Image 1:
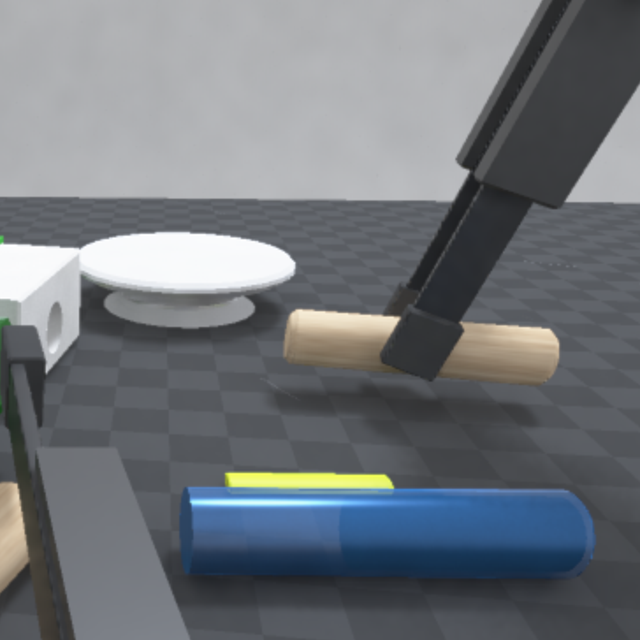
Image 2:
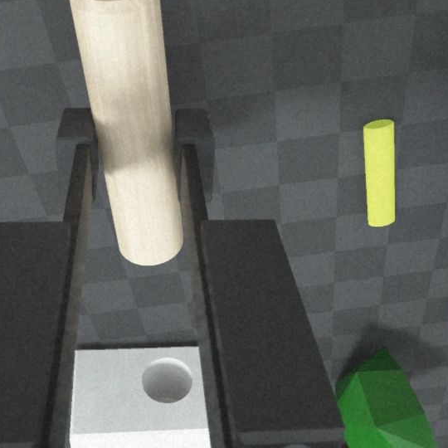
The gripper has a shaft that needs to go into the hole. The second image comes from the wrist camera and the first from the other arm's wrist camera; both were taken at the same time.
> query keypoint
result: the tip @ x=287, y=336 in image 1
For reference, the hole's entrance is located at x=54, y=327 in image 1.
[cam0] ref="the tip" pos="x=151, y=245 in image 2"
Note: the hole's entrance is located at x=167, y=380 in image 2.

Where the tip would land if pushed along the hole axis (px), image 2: x=150, y=386
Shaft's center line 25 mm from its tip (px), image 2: x=142, y=183

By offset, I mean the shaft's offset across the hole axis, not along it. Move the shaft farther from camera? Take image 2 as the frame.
Yes

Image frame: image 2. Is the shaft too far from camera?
No

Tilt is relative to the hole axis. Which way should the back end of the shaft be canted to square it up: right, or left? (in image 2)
It should be canted right.
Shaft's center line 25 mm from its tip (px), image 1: x=363, y=342

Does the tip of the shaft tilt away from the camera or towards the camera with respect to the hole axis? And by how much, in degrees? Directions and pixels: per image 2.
1° towards
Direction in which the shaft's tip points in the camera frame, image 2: [0.03, 0.70, 0.71]
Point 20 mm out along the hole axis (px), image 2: x=168, y=351
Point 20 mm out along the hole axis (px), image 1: x=107, y=332
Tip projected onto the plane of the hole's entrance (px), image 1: x=59, y=316

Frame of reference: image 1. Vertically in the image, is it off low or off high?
High

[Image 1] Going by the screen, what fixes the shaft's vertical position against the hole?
Bring it lower
